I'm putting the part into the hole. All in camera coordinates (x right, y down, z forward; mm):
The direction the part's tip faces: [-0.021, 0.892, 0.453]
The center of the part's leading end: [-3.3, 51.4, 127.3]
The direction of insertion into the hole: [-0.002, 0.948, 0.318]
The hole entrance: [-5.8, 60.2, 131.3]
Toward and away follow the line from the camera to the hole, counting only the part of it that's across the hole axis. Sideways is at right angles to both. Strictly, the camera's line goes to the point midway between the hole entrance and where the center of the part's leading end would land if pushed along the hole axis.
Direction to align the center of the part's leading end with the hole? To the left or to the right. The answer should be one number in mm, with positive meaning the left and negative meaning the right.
+2.4

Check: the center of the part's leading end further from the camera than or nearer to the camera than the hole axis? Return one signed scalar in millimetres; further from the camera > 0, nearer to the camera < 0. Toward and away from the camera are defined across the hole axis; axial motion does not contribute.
-1.1

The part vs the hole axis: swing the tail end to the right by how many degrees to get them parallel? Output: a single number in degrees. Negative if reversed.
-0.7

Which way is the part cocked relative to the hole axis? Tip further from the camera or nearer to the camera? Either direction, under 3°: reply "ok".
Further
